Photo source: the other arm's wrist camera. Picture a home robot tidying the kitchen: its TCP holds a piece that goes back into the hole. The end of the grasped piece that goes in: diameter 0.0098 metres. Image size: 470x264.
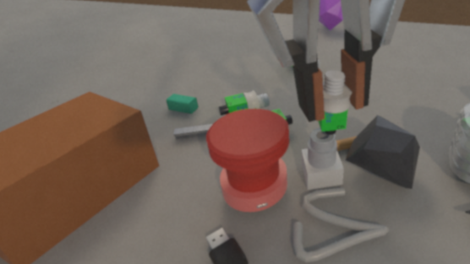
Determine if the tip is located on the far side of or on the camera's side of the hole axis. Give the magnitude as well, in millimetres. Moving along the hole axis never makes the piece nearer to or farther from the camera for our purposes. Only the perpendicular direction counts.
far side, 1.4 mm

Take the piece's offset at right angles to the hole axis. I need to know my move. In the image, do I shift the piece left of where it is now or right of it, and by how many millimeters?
Left of it, 6.1 mm

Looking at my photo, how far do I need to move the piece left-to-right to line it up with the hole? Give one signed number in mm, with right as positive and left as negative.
-6.1 mm

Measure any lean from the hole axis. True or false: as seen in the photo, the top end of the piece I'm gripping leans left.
False

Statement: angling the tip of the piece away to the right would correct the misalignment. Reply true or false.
true

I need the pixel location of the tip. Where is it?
[330, 131]

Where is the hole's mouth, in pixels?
[322, 134]

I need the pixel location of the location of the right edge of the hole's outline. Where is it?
[328, 135]

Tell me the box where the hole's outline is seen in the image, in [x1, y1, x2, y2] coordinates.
[316, 131, 328, 138]

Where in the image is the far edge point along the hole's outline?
[322, 131]

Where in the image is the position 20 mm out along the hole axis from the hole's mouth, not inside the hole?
[323, 114]

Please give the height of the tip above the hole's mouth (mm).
2.8 mm

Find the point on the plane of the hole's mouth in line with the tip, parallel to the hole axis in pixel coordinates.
[330, 134]

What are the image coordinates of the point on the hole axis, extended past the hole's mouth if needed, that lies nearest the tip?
[322, 132]

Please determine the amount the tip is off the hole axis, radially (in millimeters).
6.2 mm
